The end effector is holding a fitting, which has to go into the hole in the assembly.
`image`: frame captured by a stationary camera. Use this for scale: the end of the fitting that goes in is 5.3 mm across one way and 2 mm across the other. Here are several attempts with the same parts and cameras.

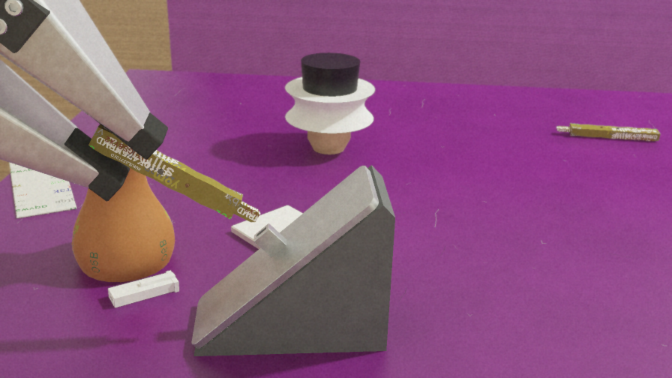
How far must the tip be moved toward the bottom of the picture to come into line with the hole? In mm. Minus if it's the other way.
3.2
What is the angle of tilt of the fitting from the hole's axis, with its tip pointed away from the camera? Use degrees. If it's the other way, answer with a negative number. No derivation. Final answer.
-10
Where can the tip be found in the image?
(257, 217)
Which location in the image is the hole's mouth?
(260, 231)
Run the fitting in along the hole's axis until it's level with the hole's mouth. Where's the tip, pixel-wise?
(267, 226)
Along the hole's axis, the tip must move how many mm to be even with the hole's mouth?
5.4 mm

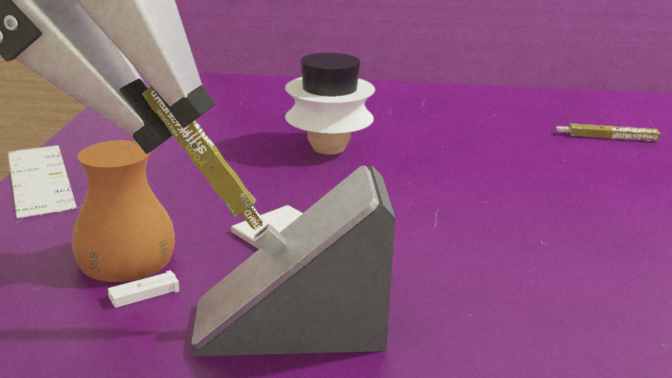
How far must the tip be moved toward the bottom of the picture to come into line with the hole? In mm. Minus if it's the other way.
1.1
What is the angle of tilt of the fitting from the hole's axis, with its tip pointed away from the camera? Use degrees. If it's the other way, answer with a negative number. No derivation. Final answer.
-9
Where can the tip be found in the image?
(259, 226)
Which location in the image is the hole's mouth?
(260, 231)
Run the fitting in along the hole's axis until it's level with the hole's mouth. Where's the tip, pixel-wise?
(261, 228)
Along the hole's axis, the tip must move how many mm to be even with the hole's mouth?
0.8 mm

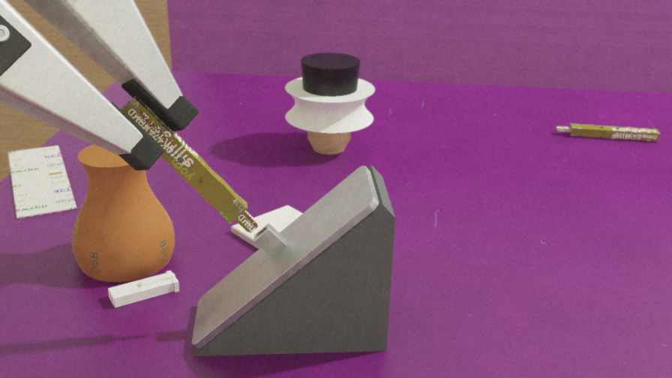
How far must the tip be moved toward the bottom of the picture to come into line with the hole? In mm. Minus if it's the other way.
-0.9
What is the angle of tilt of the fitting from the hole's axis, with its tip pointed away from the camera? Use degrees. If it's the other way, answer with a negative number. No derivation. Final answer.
1
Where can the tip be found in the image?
(254, 229)
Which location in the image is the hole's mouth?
(260, 231)
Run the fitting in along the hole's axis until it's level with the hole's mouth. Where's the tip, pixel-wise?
(258, 232)
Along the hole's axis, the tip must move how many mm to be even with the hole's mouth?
2.2 mm

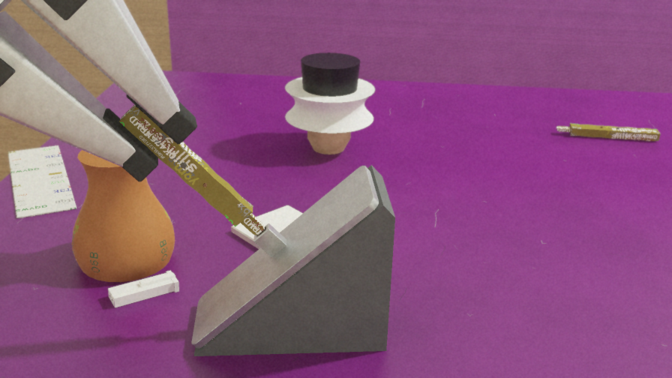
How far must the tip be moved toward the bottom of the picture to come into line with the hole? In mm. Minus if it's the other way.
0.0
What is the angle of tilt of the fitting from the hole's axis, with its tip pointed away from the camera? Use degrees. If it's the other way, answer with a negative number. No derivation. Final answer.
0
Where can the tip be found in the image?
(260, 231)
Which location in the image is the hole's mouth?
(260, 231)
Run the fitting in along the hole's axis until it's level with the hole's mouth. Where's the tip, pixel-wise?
(261, 231)
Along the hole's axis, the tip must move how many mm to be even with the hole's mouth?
0.2 mm

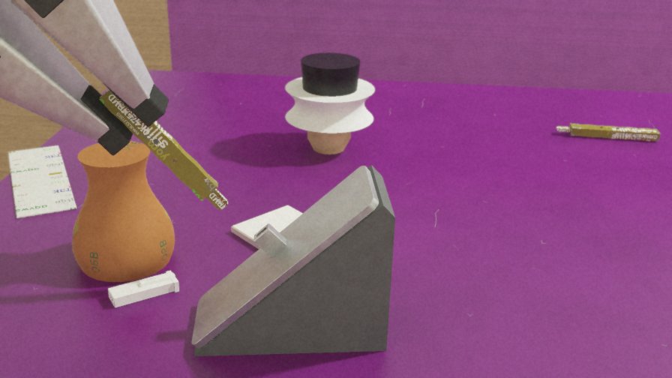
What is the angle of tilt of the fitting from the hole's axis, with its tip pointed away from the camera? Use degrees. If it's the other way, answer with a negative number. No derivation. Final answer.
-1
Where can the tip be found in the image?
(224, 206)
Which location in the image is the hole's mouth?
(260, 231)
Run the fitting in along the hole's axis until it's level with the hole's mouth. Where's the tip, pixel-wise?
(237, 218)
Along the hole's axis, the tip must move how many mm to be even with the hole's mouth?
7.6 mm

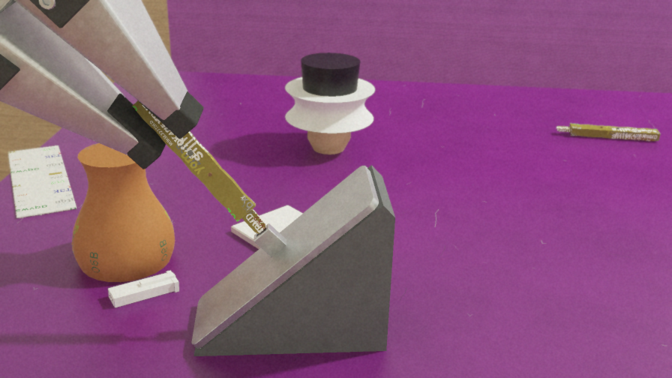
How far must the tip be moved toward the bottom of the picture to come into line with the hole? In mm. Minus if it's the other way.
0.9
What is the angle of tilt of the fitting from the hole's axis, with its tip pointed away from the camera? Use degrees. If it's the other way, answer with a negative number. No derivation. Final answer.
-12
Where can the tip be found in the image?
(262, 230)
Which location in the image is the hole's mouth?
(260, 231)
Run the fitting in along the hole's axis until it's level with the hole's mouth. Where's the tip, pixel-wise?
(263, 230)
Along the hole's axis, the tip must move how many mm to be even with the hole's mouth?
0.4 mm

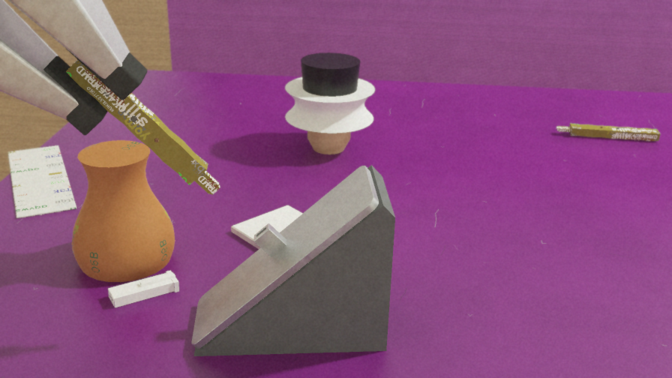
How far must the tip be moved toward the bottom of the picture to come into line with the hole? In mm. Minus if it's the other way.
0.0
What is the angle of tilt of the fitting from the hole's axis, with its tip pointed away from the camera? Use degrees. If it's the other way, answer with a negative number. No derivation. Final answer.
0
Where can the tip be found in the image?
(216, 190)
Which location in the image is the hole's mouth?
(260, 231)
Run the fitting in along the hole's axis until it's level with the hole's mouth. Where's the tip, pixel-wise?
(260, 231)
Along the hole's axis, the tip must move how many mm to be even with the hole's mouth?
24.5 mm

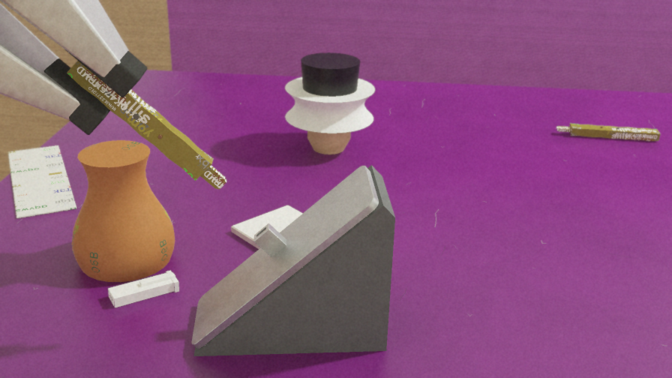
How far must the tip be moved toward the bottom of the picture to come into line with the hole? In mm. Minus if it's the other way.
3.2
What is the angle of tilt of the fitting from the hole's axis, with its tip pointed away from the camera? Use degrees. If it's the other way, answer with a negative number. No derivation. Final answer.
-3
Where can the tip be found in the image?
(222, 185)
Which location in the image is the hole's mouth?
(260, 231)
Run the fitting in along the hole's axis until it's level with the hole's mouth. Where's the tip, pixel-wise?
(267, 226)
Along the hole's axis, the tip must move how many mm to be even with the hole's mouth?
24.3 mm
